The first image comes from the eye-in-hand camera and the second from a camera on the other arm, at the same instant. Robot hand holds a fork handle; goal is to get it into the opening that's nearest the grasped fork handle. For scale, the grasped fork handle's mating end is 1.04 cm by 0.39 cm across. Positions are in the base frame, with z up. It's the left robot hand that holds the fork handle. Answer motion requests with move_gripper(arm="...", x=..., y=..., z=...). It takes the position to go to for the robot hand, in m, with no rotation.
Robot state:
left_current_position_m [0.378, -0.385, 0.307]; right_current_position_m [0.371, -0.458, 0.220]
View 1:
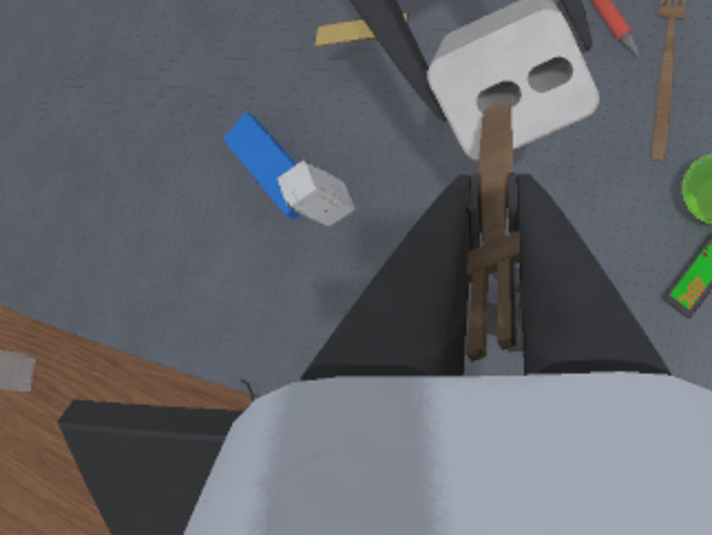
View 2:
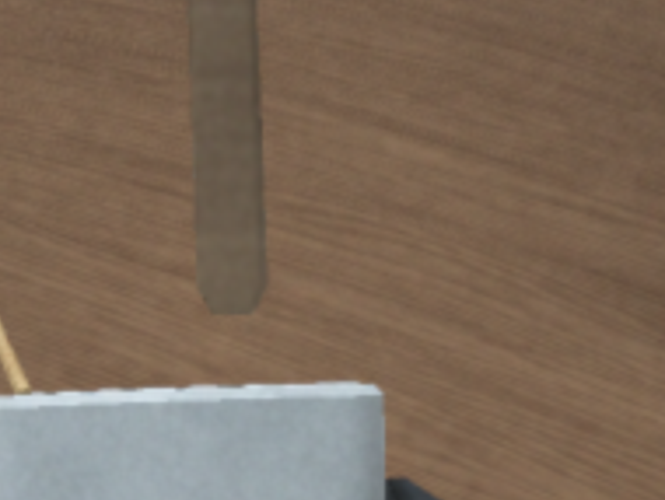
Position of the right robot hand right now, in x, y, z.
[0.371, -0.458, 0.220]
